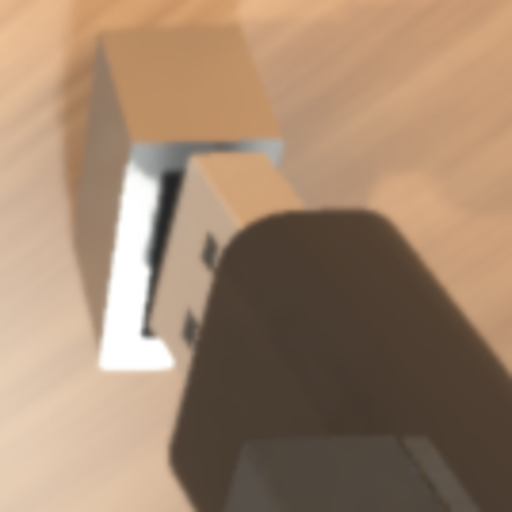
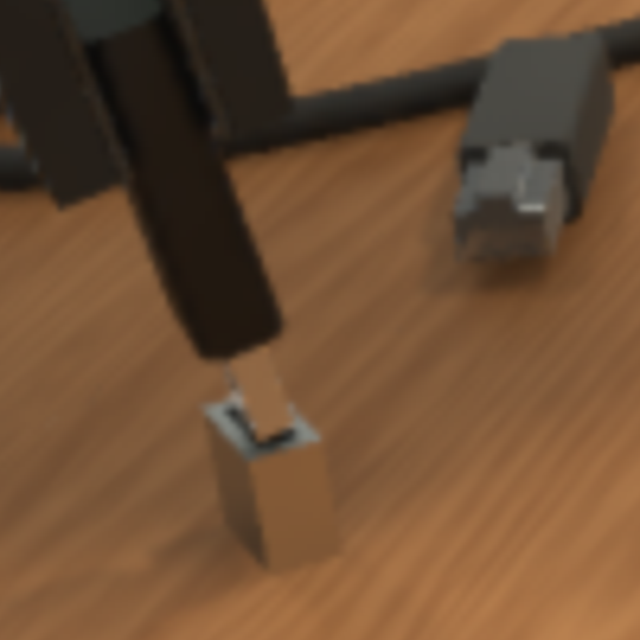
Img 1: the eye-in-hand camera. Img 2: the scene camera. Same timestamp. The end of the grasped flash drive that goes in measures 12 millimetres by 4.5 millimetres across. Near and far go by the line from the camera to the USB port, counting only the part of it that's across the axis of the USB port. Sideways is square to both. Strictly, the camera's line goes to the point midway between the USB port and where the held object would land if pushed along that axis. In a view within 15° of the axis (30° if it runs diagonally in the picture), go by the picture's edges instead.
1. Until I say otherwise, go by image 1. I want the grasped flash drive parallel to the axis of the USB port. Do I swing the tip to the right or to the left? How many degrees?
right, 9°
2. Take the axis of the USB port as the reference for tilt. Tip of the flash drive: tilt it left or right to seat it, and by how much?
Right by 9°
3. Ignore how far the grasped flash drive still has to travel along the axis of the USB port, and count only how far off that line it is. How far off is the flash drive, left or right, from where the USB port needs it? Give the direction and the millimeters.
1.1 mm right
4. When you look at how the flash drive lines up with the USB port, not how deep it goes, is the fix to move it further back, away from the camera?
Yes
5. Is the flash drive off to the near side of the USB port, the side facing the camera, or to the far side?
near
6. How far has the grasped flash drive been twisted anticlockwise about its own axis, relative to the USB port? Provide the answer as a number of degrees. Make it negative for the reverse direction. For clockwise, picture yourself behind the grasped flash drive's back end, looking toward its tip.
-5
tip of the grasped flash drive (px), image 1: [205, 239]
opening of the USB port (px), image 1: [189, 256]
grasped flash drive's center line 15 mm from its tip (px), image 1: [297, 378]
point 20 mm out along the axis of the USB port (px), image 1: [248, 446]
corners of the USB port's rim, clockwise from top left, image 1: [161, 169], [245, 167], [217, 340], [136, 341]
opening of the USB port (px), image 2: [261, 423]
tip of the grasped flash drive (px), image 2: [264, 412]
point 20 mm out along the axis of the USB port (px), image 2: [231, 260]
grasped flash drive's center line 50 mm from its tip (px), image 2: [113, 18]
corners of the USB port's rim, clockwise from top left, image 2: [223, 409], [263, 397], [300, 437], [259, 450]
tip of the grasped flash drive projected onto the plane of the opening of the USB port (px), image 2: [268, 432]
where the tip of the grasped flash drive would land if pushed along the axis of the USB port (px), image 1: [198, 217]
